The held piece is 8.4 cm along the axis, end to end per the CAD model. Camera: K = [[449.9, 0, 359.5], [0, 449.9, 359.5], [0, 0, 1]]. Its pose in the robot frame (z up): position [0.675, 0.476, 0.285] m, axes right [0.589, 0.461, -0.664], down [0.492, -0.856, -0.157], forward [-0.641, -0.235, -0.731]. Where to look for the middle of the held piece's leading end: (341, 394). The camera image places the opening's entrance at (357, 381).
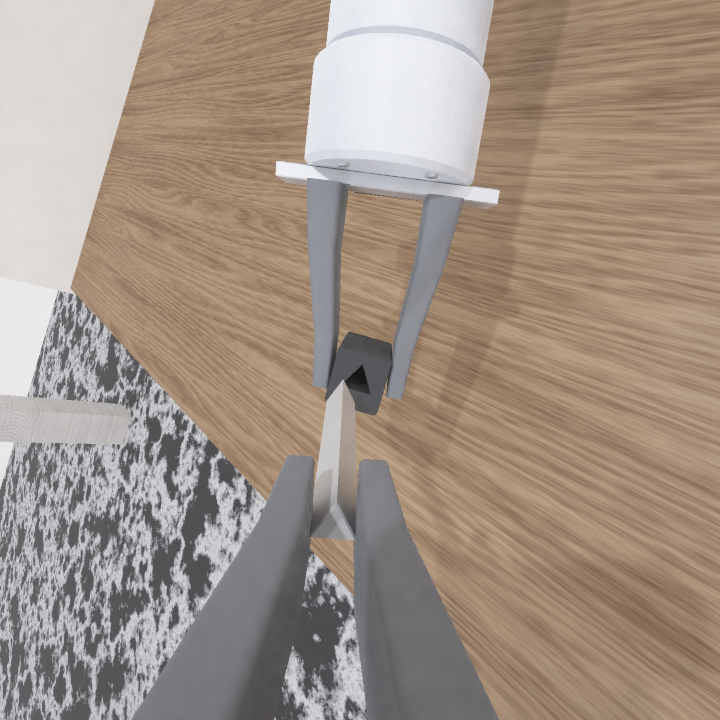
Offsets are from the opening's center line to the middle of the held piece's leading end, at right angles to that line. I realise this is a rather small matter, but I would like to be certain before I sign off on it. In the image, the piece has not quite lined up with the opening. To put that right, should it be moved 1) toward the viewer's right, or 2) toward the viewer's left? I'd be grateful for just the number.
1

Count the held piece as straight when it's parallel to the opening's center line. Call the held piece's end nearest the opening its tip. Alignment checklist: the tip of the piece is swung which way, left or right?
left

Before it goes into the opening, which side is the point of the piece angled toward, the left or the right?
It's angled toward the left.

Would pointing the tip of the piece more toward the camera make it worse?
Yes

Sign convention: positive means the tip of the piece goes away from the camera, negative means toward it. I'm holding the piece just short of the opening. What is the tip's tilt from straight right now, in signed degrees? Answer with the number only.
-2

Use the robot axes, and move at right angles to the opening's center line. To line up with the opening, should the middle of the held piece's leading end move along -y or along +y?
+y

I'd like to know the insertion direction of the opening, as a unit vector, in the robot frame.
[-0.69, 0.00, -0.72]

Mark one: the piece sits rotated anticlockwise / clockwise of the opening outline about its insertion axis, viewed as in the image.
anticlockwise

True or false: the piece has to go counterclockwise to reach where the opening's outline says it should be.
False.

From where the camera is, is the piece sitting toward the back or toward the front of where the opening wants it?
back

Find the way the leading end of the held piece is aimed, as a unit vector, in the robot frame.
[-0.77, 0.01, -0.64]
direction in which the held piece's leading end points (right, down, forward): [-0.02, -0.29, 0.96]
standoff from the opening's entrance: 16.8 mm
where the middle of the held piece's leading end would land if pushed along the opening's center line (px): (345, 382)
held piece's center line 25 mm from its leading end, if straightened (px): (333, 415)
